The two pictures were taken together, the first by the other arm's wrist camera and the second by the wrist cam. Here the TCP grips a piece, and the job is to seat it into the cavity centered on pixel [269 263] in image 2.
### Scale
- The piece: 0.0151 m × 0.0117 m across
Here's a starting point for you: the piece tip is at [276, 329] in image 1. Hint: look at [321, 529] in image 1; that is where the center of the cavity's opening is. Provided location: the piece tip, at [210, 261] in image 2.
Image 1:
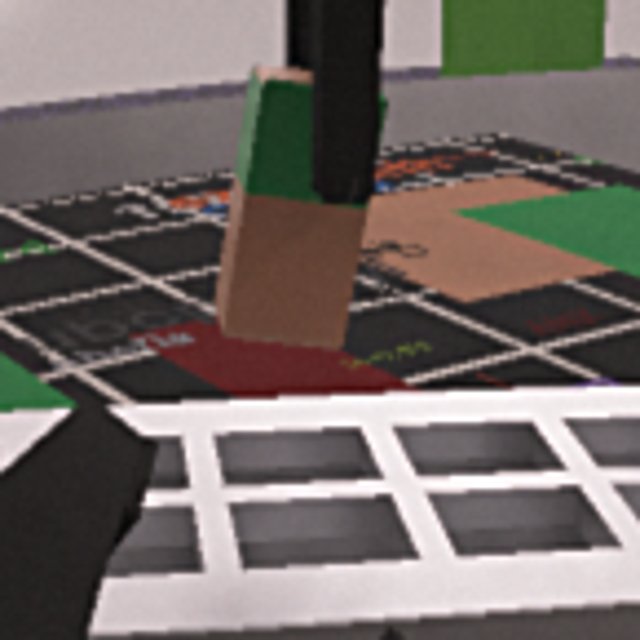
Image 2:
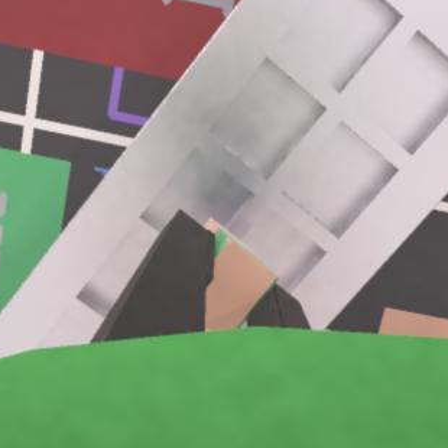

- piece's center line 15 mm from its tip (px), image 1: [295, 215]
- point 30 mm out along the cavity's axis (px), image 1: [325, 295]
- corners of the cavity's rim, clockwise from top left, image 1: [227, 502], [392, 493], [422, 559], [241, 570]
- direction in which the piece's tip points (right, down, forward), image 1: [-0.16, 0.88, 0.45]
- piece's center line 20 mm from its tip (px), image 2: [219, 279]
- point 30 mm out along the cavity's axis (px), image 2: [278, 305]
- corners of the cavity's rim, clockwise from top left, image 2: [269, 206], [327, 252], [270, 317], [212, 273]
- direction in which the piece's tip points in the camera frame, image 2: [-0.11, -0.16, 0.98]
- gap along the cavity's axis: 0.0209 m
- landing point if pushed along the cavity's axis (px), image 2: [211, 236]
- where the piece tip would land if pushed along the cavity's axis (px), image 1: [275, 479]
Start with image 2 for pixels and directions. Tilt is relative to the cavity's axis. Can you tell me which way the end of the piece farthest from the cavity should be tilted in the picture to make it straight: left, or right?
Left
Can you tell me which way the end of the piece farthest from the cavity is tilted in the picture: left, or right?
Right
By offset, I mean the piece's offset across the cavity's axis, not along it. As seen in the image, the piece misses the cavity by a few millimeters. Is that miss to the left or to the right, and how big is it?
To the left, 13.4 mm
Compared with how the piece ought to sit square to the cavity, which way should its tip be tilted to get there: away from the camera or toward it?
Toward it
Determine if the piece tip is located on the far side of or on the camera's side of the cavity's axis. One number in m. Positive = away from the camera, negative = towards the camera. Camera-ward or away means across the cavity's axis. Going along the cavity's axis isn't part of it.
-0.0079
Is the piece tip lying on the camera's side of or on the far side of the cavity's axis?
camera's side
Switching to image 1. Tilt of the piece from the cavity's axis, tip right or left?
left
